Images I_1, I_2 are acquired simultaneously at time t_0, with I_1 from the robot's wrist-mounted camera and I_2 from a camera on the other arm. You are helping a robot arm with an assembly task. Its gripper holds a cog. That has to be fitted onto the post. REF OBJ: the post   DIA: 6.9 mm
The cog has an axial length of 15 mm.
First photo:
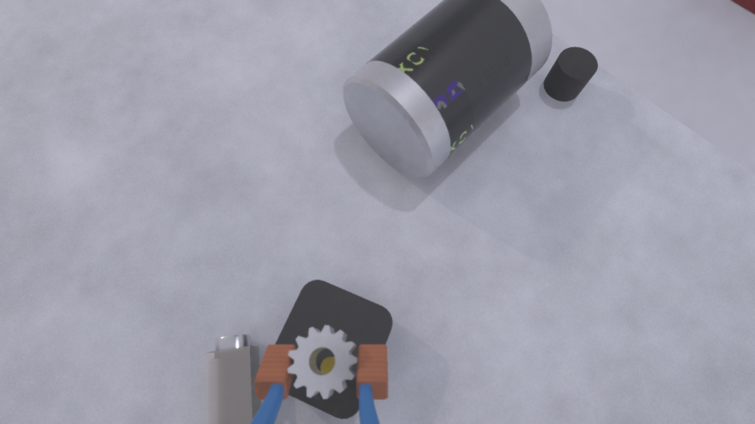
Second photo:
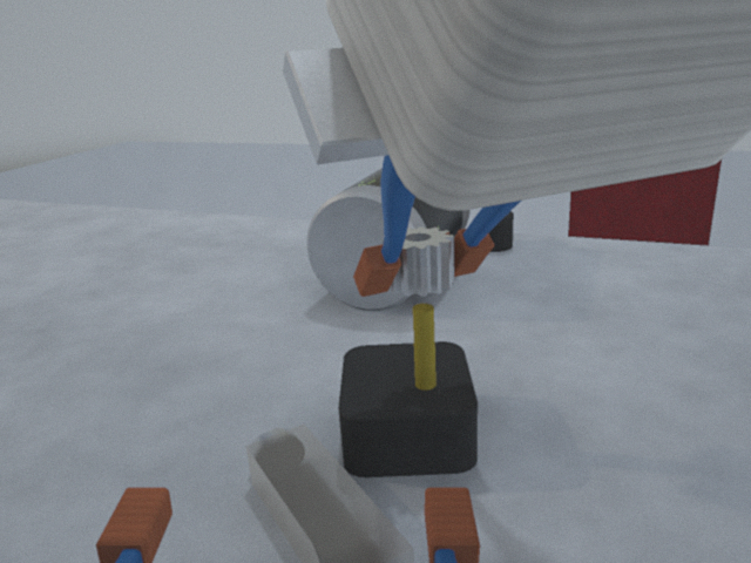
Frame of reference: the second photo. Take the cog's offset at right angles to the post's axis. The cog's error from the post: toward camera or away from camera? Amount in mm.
Away from camera, 2.0 mm.
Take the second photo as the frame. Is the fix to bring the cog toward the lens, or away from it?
Toward the lens, 2.0 mm.
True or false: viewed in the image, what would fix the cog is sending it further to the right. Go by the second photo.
True
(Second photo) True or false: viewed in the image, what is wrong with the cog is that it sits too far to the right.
False
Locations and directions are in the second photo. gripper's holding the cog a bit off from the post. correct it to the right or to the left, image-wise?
to the right
